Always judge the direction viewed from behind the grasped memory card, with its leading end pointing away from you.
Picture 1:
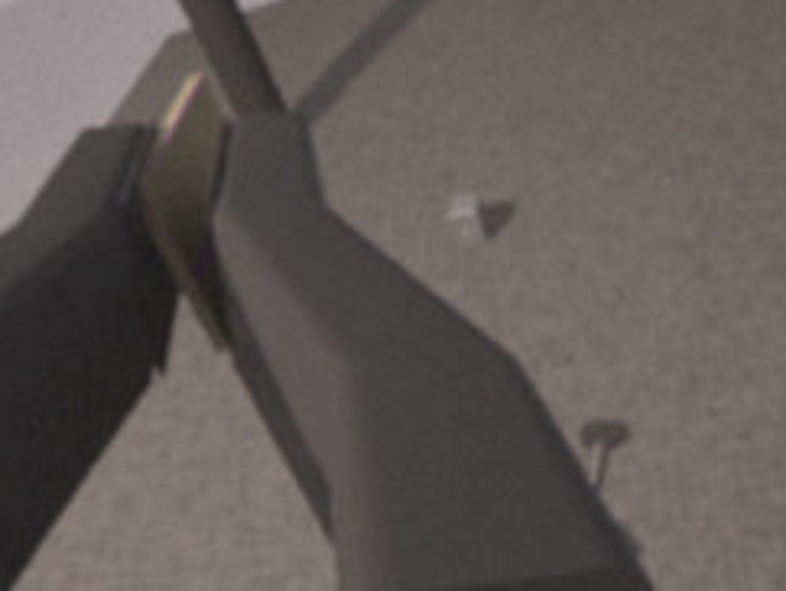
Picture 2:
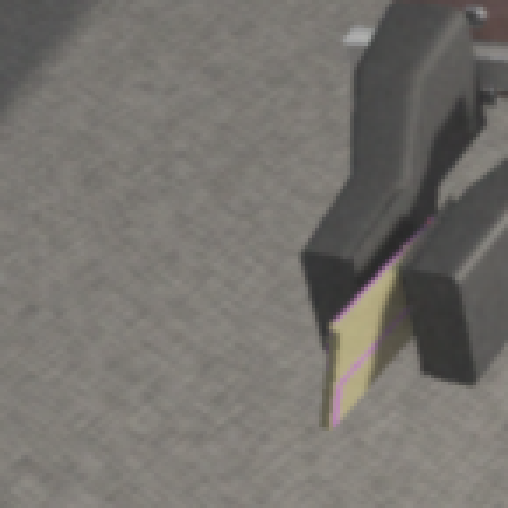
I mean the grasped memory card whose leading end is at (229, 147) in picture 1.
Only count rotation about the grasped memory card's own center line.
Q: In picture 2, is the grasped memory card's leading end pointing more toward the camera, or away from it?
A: toward

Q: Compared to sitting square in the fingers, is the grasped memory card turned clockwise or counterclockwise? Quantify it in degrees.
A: counterclockwise, 17°

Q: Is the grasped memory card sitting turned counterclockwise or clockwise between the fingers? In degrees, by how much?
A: counterclockwise, 17°
